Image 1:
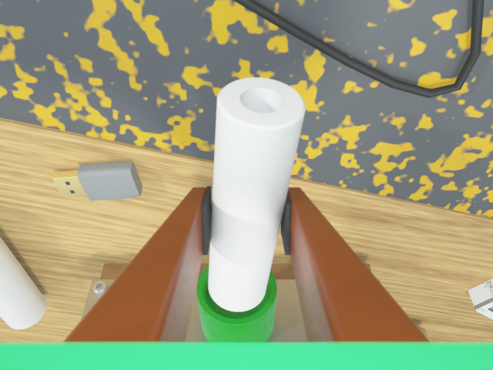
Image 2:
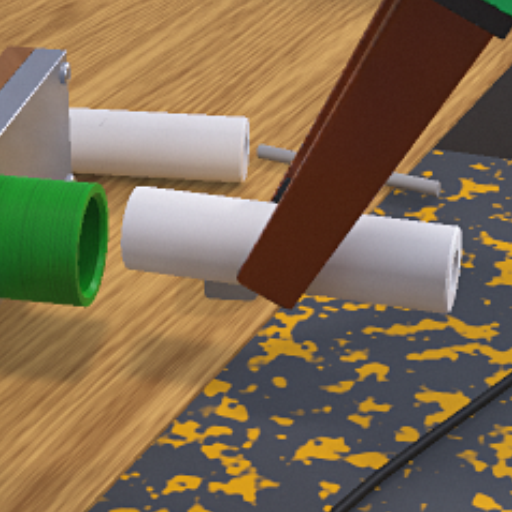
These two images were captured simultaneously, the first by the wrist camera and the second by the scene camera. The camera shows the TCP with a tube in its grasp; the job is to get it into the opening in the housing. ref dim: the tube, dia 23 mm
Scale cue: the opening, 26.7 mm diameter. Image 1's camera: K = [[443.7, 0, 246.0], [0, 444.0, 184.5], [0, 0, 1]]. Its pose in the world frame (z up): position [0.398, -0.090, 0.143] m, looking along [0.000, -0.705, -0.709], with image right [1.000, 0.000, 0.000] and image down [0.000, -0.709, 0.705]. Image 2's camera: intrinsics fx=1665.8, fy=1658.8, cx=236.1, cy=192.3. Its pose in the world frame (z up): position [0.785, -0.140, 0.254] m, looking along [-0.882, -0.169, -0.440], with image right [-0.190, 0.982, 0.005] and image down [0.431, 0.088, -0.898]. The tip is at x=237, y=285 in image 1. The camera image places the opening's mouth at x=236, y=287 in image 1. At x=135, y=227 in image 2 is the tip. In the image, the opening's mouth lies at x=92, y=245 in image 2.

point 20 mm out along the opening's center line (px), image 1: x=236, y=259
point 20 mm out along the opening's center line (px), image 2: x=163, y=252
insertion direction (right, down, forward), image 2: [-0.98, -0.09, 0.17]
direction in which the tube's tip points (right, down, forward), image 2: [-0.96, -0.12, 0.25]
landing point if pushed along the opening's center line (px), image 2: x=91, y=223
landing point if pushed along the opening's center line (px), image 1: x=237, y=301
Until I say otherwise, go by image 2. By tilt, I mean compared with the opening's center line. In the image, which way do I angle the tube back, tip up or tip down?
Tip down
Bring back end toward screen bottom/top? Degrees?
Toward screen top, 2°
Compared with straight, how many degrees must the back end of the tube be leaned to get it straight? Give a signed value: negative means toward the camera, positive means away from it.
+4°
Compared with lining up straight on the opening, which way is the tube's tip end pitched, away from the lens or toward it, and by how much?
Away from the lens, 4°
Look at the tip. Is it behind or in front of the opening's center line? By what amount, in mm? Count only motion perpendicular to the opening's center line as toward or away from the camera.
in front, 3.7 mm
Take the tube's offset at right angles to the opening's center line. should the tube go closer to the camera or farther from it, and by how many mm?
farther from the camera, 3.7 mm
